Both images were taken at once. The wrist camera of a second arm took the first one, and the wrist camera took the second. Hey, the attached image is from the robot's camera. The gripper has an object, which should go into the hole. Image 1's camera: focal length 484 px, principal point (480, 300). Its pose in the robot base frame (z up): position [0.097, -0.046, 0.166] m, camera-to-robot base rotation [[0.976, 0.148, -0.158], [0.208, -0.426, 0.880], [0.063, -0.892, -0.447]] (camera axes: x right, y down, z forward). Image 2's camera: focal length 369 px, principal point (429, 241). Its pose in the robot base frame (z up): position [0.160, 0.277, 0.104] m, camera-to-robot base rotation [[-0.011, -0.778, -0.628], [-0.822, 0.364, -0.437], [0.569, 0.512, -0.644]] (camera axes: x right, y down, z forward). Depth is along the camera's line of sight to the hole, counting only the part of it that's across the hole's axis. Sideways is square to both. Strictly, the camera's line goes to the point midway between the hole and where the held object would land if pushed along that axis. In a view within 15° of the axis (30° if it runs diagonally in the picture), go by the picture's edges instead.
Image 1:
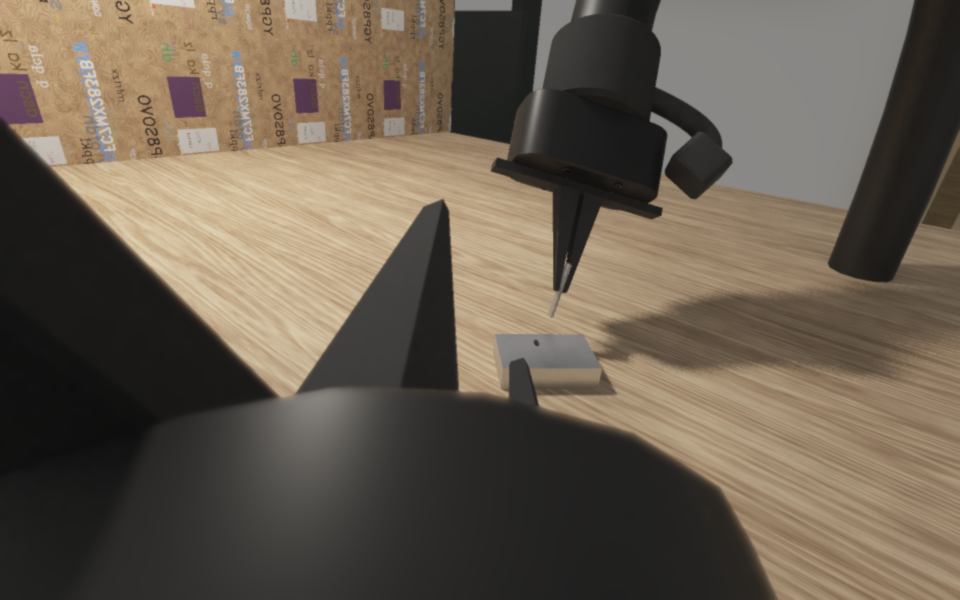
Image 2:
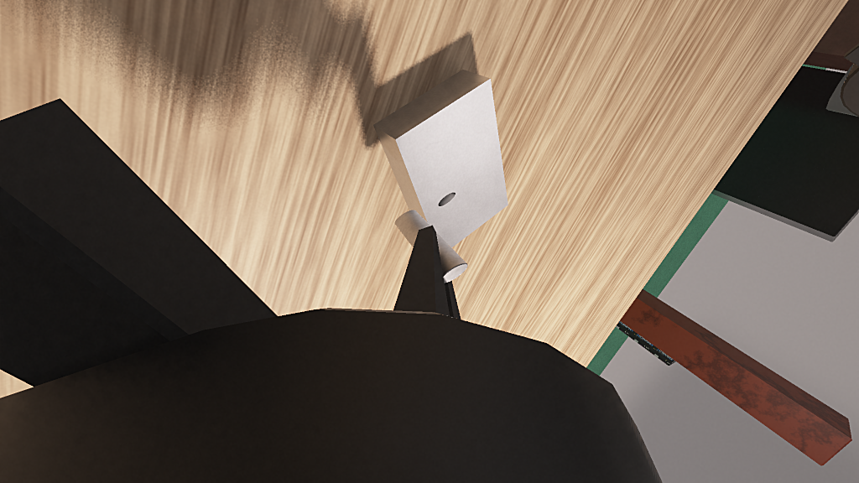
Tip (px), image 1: (550, 316)
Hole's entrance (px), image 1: (536, 342)
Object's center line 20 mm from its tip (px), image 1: (560, 287)
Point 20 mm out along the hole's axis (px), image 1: (540, 313)
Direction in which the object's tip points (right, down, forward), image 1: [-0.28, 0.92, 0.28]
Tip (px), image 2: (405, 217)
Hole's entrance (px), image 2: (446, 199)
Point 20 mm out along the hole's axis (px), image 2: (483, 226)
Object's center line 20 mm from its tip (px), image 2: (429, 245)
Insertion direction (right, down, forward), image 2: [-0.57, -0.51, 0.64]
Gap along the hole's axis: 7.9 mm
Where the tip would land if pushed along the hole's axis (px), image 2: (392, 206)
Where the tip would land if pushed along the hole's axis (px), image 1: (548, 326)
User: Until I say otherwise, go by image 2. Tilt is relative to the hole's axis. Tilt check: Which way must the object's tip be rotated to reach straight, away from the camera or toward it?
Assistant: The tip must be rotated 16° toward the camera.
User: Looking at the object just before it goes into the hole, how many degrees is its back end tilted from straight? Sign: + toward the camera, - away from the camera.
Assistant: +16°
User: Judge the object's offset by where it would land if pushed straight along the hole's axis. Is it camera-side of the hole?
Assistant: Yes.
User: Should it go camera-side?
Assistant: No.
